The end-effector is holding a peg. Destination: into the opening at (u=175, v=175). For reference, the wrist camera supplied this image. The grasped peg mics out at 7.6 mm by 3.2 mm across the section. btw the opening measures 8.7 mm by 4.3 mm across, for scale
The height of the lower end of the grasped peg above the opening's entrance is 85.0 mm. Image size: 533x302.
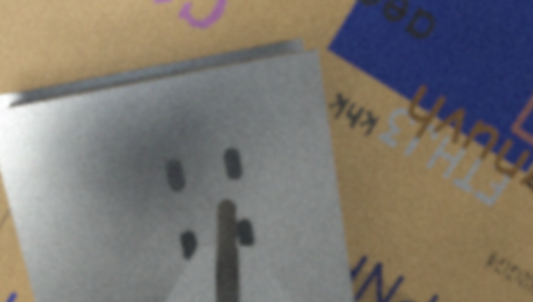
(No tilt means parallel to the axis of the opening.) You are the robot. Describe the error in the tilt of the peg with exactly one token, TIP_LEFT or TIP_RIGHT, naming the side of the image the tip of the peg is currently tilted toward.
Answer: TIP_RIGHT

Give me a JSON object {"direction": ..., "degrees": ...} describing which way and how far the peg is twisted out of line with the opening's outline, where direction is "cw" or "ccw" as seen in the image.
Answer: {"direction": "cw", "degrees": 9}

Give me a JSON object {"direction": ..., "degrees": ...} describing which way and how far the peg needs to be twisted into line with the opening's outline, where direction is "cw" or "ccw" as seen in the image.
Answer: {"direction": "ccw", "degrees": 9}

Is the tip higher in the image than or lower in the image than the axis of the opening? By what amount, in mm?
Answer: higher, 15.6 mm

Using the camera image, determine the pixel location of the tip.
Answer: [226, 220]

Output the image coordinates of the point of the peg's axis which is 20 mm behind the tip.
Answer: [227, 267]

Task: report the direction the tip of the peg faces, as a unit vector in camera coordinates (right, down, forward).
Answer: [-0.02, -0.33, 0.94]

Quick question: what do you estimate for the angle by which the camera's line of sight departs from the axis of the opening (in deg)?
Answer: 16 degrees

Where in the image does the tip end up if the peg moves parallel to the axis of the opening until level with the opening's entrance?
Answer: [186, 114]
